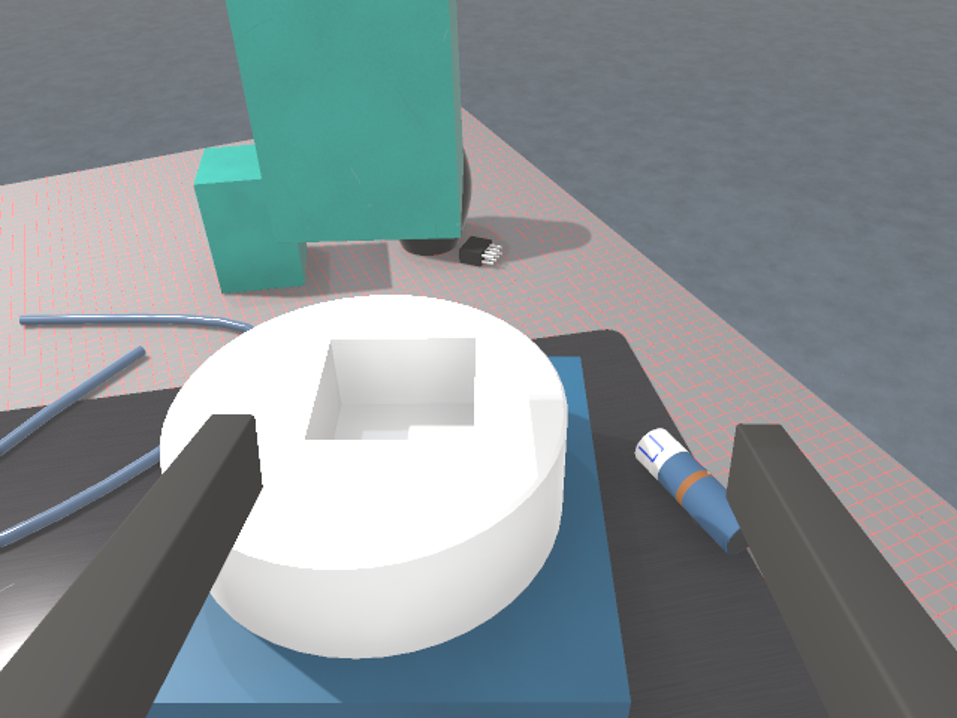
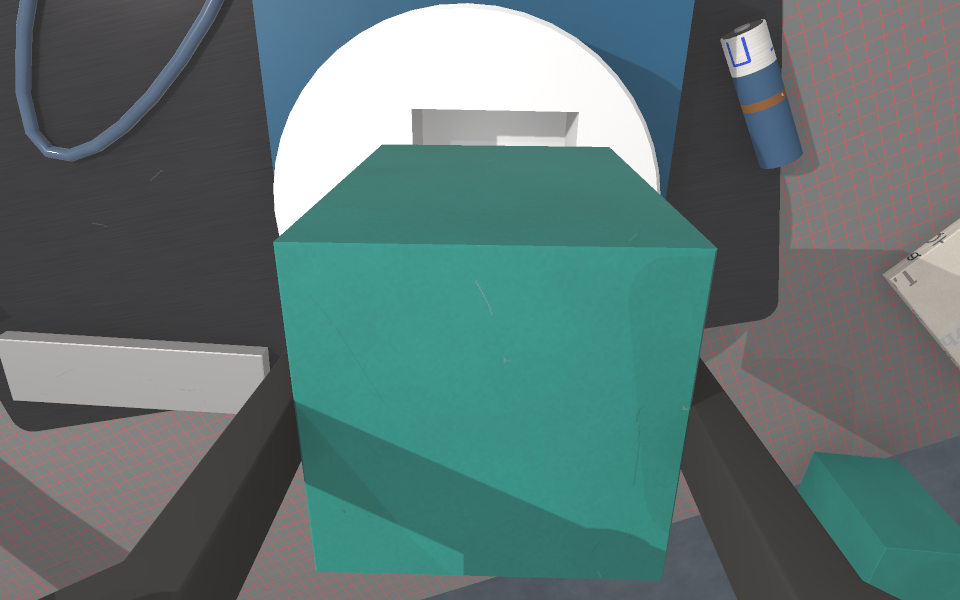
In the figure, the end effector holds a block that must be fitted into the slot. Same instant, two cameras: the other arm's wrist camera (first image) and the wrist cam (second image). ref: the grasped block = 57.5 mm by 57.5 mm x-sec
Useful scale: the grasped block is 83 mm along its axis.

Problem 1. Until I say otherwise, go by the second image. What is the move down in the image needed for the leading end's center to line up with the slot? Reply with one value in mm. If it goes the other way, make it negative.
3.5

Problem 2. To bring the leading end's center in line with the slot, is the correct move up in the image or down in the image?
down

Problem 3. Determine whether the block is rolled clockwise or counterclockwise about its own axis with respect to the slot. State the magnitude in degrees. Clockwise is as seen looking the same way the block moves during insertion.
counterclockwise, 1 deg

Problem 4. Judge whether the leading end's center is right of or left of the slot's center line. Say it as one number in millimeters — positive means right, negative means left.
0.0

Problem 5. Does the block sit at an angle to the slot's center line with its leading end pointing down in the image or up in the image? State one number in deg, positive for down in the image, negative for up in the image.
2

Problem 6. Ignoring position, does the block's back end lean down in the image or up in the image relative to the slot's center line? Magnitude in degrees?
up, 2 deg
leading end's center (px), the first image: (377, 200)
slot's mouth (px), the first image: (396, 385)
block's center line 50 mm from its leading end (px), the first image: (359, 47)
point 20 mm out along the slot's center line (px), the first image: (391, 344)
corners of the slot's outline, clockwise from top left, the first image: (330, 339), (475, 337), (473, 439), (303, 440)
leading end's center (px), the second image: (493, 253)
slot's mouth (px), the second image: (493, 192)
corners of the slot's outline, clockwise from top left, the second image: (411, 108), (578, 112), (566, 268), (415, 264)
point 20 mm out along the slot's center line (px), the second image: (493, 206)
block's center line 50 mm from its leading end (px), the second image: (492, 334)
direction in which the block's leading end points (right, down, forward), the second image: [0.03, -0.39, 0.92]
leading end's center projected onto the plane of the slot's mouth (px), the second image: (493, 183)
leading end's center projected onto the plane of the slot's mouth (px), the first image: (397, 379)

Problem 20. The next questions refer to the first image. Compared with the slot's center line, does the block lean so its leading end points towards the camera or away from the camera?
towards
